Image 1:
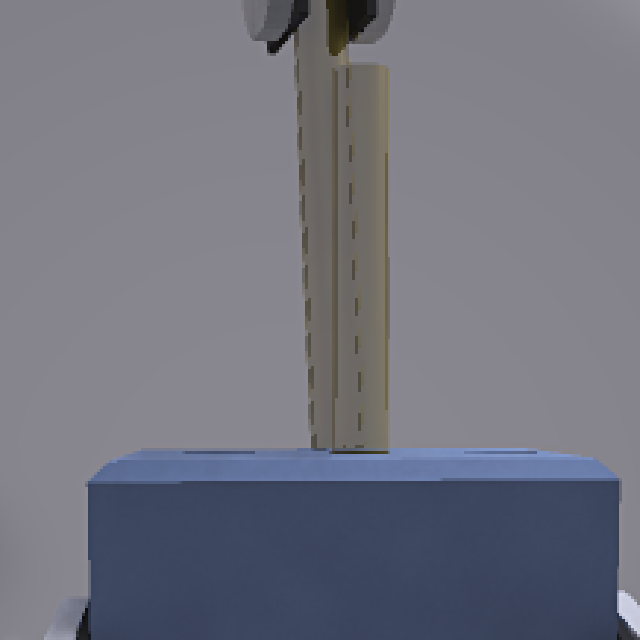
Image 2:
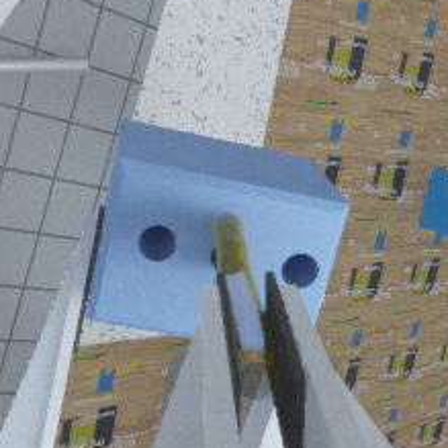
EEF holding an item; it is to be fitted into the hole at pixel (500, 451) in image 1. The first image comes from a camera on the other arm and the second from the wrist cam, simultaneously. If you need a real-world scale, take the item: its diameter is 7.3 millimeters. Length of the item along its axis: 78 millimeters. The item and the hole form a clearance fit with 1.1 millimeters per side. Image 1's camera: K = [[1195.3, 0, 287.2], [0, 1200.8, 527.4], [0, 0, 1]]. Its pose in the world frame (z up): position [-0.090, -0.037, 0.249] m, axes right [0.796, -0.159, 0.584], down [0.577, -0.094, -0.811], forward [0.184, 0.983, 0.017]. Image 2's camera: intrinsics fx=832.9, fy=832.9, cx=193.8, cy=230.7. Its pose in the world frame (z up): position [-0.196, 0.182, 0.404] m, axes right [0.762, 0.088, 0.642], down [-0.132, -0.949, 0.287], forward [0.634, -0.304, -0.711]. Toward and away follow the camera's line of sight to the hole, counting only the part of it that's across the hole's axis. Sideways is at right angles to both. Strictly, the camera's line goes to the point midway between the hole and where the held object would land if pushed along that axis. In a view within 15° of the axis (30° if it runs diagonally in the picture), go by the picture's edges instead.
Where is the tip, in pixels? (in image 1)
[338, 447]
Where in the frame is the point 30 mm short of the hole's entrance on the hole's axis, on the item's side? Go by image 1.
[503, 214]
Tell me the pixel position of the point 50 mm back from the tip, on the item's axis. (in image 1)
[322, 64]
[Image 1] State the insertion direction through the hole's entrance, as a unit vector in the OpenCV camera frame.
[0.00, 1.00, 0.10]
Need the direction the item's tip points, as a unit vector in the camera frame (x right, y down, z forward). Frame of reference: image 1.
[0.05, 0.99, 0.11]
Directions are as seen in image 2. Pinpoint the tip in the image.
[227, 227]
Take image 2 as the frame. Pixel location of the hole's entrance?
[300, 271]
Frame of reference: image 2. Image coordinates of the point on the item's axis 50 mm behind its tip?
[242, 309]
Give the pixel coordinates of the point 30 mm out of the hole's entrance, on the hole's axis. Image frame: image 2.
[325, 320]
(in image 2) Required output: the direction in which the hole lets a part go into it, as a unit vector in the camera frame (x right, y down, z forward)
[-0.06, -0.31, 0.95]
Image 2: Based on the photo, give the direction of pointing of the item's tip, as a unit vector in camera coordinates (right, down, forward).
[-0.02, -0.31, 0.95]
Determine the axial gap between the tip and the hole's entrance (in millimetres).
0.5 mm
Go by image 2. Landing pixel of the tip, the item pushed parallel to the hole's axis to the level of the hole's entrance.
[227, 226]
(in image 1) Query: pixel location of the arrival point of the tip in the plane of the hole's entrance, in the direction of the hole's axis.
[338, 450]
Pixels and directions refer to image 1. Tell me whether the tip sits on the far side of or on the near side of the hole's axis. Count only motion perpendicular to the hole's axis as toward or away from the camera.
Far side
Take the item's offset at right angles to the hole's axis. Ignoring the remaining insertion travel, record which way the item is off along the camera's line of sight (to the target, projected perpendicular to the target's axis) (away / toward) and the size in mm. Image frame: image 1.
Away, 4.9 mm
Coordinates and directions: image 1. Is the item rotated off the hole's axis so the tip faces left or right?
Right
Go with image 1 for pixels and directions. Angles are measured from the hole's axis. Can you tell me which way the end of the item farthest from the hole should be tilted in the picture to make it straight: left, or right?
Right
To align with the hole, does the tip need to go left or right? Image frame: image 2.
Right
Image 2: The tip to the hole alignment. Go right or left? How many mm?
Right, 12.1 mm
